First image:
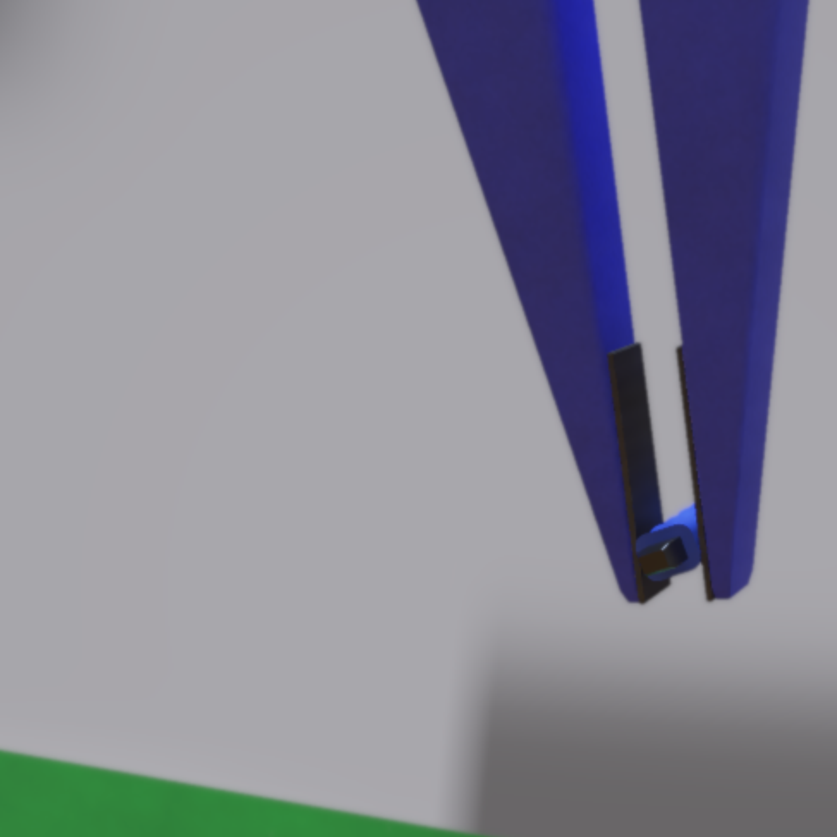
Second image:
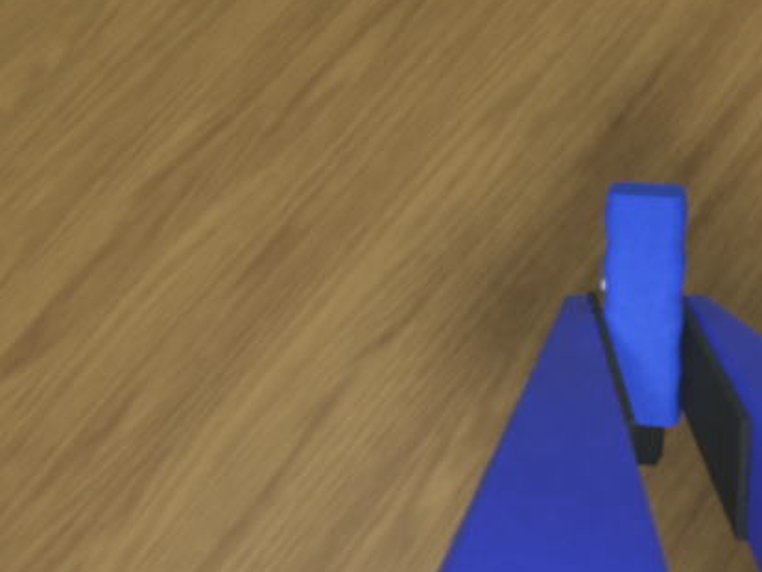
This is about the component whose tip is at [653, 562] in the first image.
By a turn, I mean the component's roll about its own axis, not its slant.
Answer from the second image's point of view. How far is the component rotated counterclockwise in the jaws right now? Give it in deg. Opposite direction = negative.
-14.0
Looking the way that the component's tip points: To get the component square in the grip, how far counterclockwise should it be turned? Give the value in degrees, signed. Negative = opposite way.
14.0
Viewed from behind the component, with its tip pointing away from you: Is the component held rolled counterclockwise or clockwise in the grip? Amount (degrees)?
clockwise, 14.0 degrees
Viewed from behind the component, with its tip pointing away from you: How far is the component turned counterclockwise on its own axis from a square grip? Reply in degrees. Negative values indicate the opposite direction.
-14.0
